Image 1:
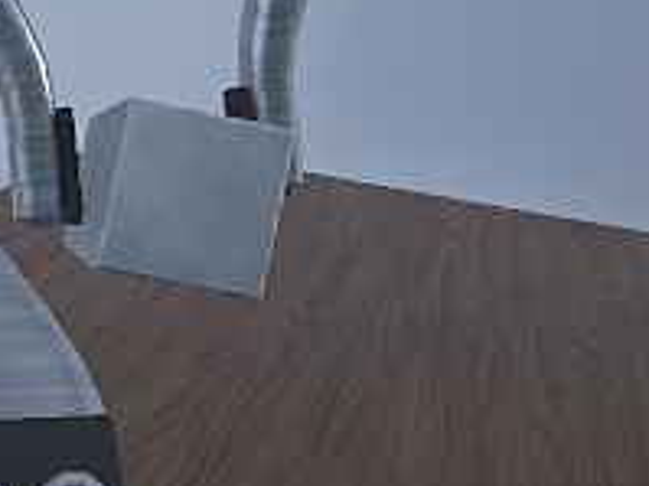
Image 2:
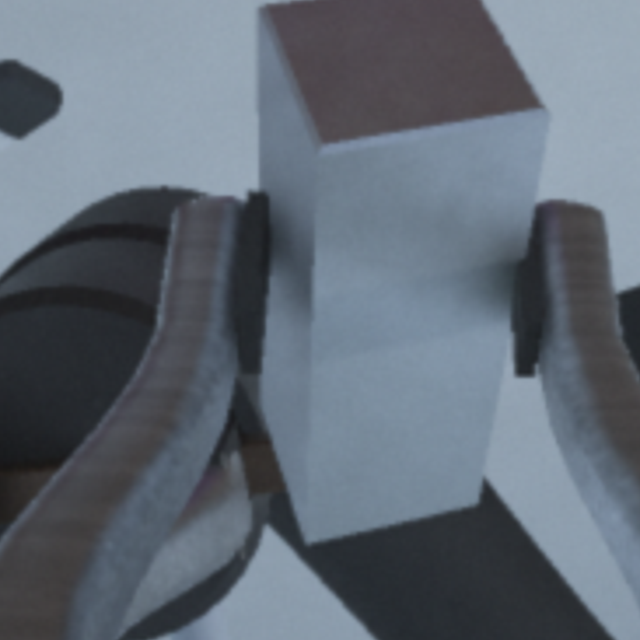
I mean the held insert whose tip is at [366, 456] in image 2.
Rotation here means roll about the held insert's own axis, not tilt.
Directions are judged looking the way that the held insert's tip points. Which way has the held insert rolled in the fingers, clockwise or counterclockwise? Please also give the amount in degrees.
18.0 degrees counterclockwise

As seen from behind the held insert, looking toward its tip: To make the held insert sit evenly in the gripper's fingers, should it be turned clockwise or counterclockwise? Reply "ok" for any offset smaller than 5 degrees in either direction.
Clockwise

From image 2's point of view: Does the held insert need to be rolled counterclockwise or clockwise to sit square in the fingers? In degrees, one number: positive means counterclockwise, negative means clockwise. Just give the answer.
-18.0

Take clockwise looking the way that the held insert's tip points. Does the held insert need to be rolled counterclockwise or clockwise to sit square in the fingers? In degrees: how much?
18.0 degrees clockwise
